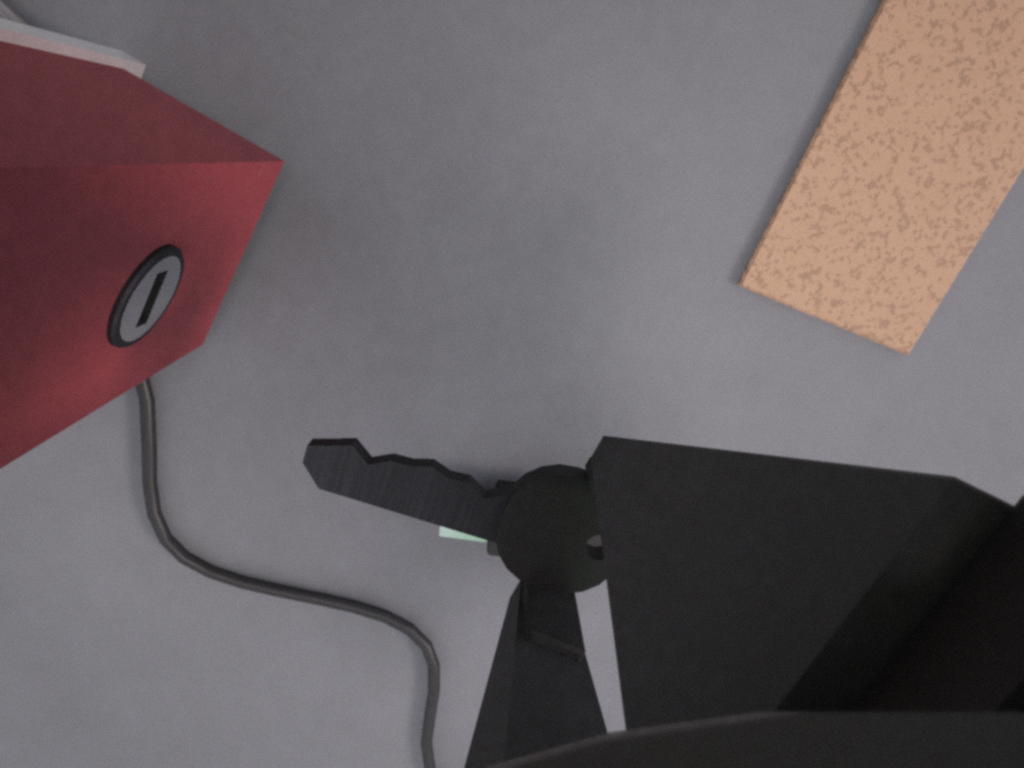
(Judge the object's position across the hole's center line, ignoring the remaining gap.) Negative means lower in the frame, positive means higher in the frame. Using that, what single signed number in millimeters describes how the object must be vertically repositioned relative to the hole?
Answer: +9.1 mm
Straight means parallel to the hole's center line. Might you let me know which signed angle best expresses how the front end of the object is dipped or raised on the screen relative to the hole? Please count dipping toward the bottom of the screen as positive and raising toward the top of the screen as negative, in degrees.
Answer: +10°
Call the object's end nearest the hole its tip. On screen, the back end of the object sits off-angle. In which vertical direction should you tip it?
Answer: Down
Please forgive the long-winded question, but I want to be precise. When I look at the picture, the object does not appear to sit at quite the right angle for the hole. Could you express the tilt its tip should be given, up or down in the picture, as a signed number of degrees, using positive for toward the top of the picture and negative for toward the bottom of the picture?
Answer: +10°
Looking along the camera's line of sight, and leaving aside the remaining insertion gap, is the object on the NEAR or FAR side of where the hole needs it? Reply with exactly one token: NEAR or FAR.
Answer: NEAR
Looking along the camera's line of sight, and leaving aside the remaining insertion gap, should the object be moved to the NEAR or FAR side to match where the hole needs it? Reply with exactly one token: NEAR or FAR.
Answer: FAR
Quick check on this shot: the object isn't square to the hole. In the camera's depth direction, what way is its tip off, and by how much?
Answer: Away from the camera, 7°
